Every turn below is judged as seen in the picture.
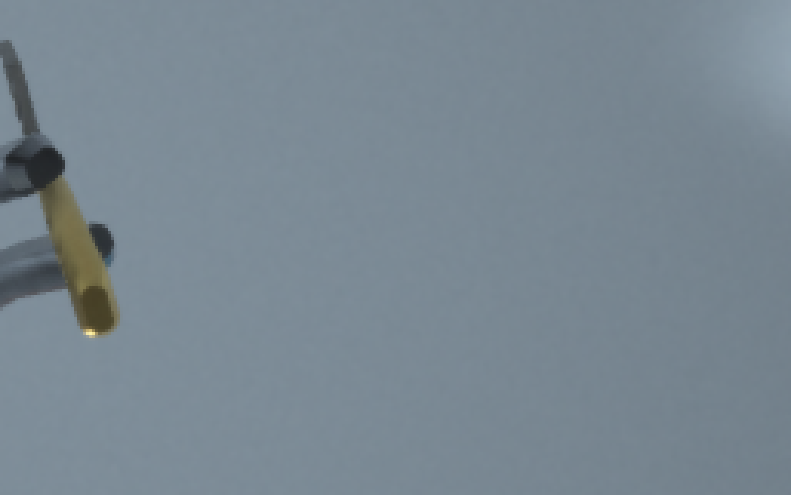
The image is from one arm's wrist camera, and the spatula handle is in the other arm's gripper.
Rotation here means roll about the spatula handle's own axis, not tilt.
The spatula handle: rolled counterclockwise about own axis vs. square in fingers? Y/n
no
